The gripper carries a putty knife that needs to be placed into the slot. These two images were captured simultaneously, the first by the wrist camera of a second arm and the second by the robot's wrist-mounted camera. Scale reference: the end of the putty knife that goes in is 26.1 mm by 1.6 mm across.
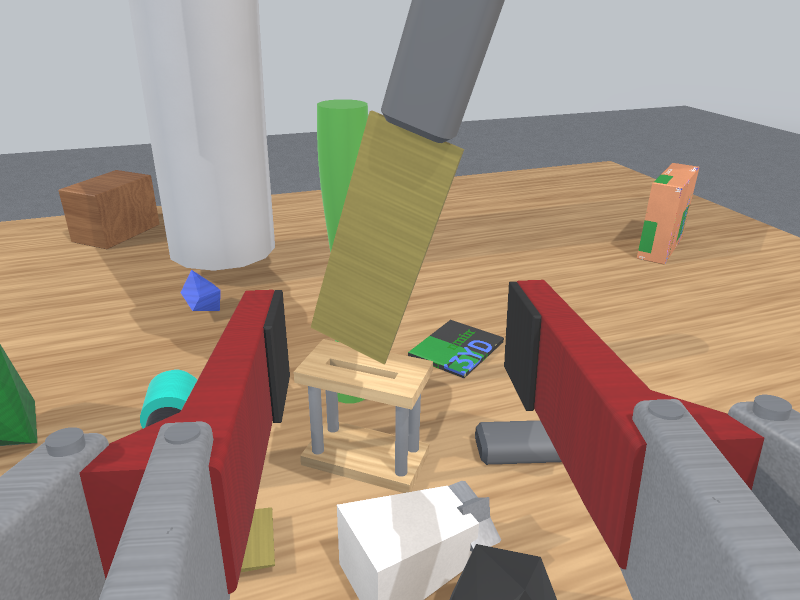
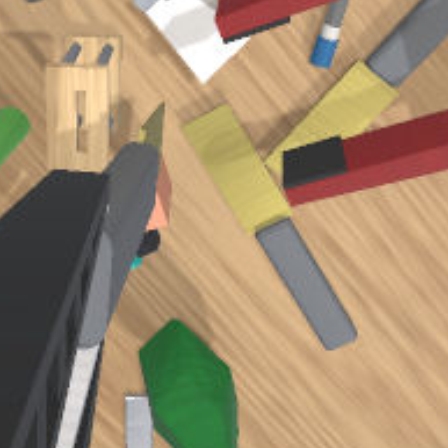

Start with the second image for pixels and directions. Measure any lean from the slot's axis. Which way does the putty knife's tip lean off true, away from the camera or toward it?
Away
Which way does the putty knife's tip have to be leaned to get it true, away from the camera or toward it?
Toward
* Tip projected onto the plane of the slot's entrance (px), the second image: [166, 101]
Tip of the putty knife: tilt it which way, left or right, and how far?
5.9° to the left
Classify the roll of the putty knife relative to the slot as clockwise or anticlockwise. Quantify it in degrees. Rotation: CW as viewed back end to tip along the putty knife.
Clockwise, 1.9 deg
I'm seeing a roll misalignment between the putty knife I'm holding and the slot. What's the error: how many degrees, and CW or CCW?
1.9° CW
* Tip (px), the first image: [347, 345]
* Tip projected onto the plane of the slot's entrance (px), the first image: [350, 431]
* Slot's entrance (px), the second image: [81, 121]
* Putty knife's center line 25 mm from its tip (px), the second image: [154, 148]
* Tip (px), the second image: [161, 136]
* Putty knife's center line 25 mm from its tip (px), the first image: [369, 277]
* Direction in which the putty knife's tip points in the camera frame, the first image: [-0.29, 0.81, 0.51]
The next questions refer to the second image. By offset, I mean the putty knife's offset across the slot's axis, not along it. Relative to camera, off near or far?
Near
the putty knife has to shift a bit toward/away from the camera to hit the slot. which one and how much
away, 19.7 mm
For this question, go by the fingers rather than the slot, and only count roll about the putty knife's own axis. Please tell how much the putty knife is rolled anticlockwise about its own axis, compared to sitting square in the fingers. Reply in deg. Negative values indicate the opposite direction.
0.4
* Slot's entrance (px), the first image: [361, 368]
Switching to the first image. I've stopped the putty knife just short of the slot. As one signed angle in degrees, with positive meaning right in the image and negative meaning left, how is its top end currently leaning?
15.9°
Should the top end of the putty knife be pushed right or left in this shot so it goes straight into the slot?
Left.
